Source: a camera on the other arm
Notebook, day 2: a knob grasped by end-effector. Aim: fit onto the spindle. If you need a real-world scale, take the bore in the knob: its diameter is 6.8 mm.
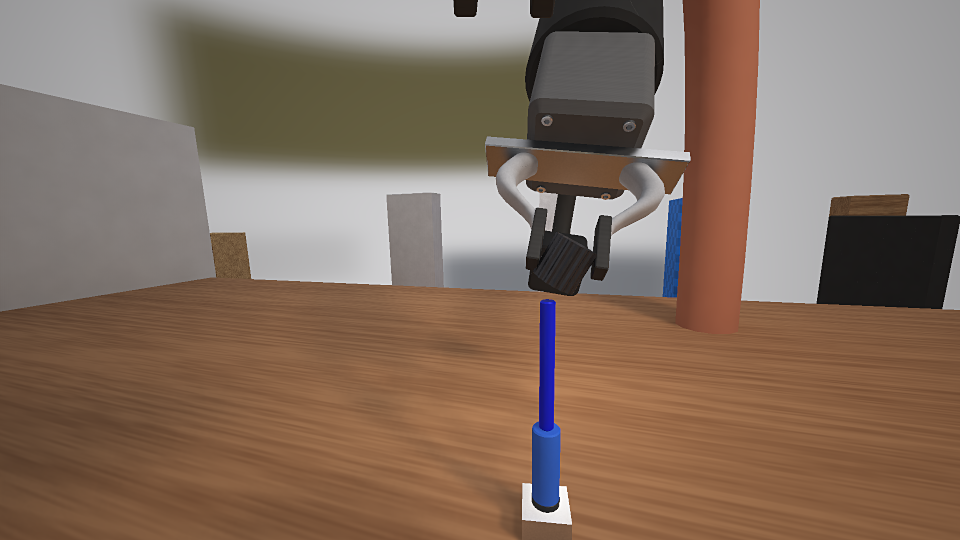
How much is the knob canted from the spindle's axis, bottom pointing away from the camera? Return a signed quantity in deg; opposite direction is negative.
+1
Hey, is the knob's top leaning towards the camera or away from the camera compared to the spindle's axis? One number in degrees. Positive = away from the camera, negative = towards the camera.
-1
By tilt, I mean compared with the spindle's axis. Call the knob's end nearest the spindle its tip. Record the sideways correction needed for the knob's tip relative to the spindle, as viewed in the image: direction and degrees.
Right, 30°
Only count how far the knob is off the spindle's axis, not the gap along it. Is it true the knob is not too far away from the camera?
No
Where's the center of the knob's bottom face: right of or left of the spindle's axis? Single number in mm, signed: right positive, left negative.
+1.9
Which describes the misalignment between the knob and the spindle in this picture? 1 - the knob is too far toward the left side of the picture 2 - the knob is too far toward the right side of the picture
2
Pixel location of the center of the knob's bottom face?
x=552, y=282
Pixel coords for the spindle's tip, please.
x=547, y=300
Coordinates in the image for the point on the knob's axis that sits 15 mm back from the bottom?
x=571, y=251
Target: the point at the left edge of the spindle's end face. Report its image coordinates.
x=541, y=300
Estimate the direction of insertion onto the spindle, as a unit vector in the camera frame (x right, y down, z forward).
[0.02, 0.99, 0.16]
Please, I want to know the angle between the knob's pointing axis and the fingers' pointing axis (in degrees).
43 degrees
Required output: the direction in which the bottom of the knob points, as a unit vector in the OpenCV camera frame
[-0.46, 0.85, 0.26]
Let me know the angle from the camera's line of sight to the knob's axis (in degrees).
80 degrees
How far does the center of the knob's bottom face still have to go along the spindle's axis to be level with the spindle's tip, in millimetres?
7.0 mm
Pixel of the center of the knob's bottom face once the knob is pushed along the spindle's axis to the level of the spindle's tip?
x=552, y=298
